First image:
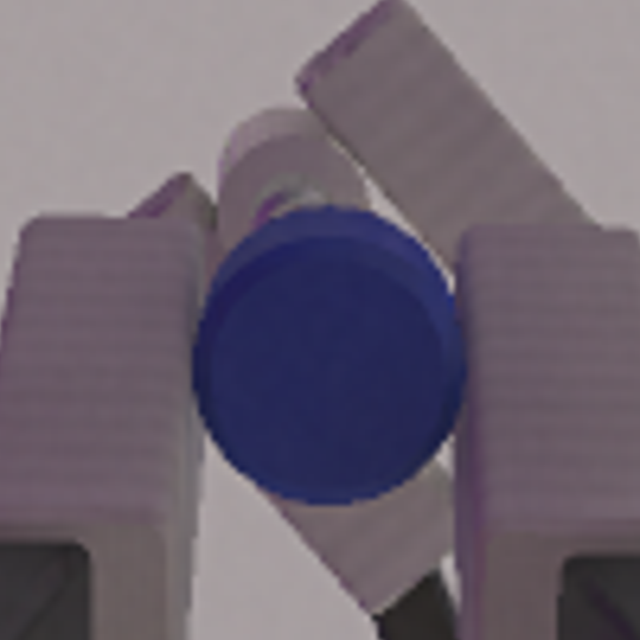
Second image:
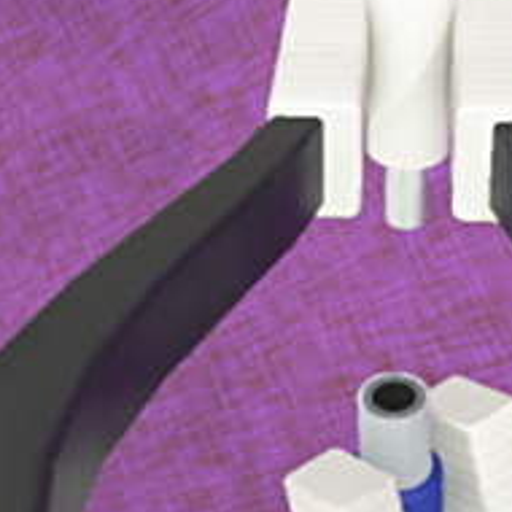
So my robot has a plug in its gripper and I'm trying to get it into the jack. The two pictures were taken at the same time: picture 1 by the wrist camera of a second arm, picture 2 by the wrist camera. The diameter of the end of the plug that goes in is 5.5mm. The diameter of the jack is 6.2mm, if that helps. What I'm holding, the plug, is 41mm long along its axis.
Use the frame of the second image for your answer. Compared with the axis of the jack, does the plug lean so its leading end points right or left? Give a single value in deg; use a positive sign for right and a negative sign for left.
-2.3

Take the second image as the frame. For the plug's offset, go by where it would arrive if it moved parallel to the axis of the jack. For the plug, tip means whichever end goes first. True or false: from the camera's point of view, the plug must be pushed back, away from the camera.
False

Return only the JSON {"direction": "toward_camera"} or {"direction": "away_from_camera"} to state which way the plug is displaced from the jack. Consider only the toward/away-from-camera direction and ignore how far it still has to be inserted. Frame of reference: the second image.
{"direction": "away_from_camera"}

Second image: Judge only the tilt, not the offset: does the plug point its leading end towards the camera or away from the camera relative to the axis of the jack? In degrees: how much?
0.0 degrees
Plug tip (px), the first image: [296, 232]
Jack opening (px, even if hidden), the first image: [330, 291]
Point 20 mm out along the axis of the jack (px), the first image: [331, 237]
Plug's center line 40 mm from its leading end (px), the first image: [286, 166]
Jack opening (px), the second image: [394, 396]
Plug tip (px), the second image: [406, 221]
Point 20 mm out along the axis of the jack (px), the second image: [390, 275]
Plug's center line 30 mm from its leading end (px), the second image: [410, 9]
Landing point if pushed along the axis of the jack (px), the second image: [410, 393]
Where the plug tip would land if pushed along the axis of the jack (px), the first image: [290, 308]
